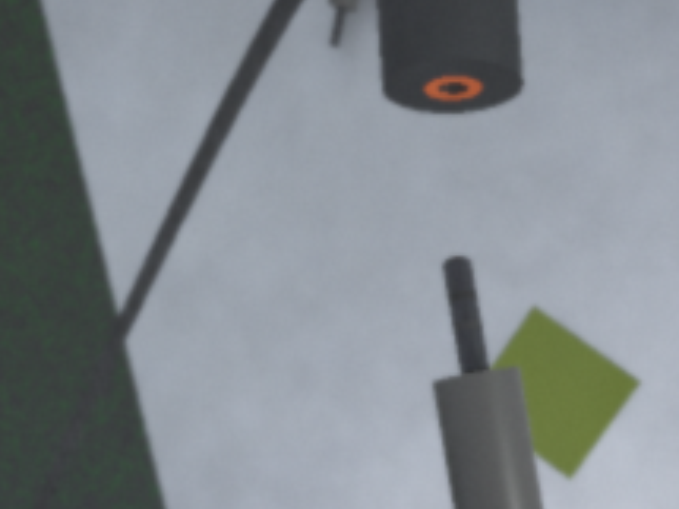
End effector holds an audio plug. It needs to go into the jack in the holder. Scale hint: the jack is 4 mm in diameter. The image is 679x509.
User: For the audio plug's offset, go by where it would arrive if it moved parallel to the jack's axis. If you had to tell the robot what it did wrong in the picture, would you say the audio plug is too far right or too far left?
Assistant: I'd say it's too far left.
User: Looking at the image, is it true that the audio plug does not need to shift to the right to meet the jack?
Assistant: No
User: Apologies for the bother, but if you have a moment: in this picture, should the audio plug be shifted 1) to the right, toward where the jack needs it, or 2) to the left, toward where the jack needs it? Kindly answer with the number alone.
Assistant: 1
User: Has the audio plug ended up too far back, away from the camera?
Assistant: No
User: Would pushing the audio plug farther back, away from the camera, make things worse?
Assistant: No
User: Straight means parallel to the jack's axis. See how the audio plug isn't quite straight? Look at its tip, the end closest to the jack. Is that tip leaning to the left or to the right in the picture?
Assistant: Left
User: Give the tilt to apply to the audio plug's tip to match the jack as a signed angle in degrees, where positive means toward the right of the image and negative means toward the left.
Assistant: +5.7°
